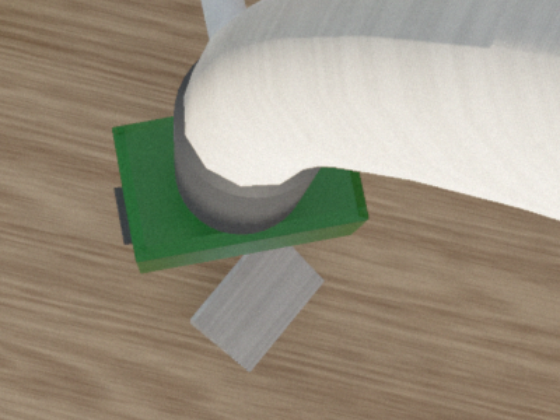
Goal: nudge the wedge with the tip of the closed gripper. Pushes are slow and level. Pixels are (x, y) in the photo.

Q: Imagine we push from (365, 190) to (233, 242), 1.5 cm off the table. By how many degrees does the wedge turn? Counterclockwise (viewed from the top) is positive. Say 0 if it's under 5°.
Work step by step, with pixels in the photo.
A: In the photo, it goes mostly left.
The center of mass is at (250, 293).
The push's line passes above the center of mass.
Pushing left, above the center of mass, turns it counterclockwise.
Answer: 36
